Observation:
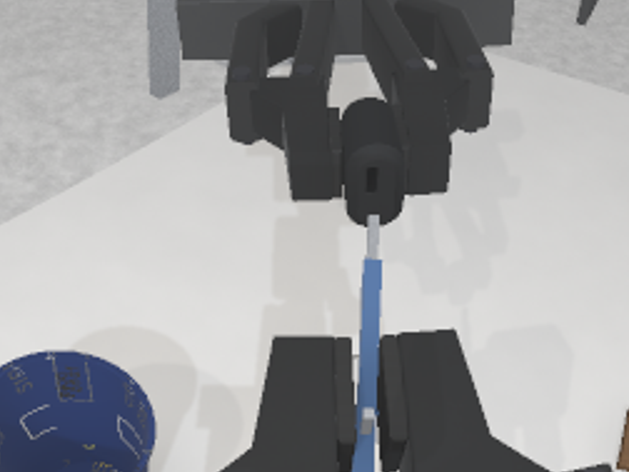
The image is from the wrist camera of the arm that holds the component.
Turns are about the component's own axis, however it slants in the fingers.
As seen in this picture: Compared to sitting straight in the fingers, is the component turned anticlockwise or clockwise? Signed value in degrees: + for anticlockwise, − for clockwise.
0
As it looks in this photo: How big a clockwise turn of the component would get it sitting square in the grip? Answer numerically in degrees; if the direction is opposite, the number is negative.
0
